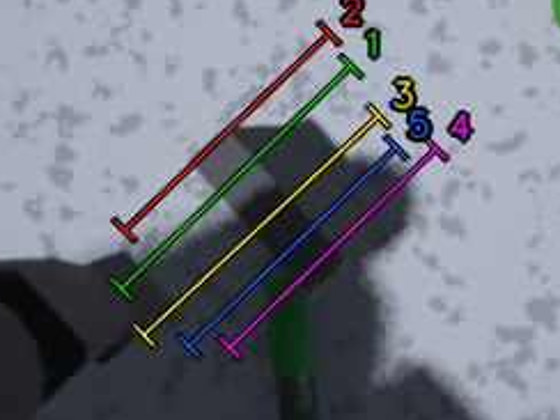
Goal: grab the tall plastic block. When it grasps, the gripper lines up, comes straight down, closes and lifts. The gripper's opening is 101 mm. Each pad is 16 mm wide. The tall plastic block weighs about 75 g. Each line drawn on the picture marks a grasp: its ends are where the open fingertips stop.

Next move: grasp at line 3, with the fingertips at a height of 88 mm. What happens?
The fingers miss it, and close on air.
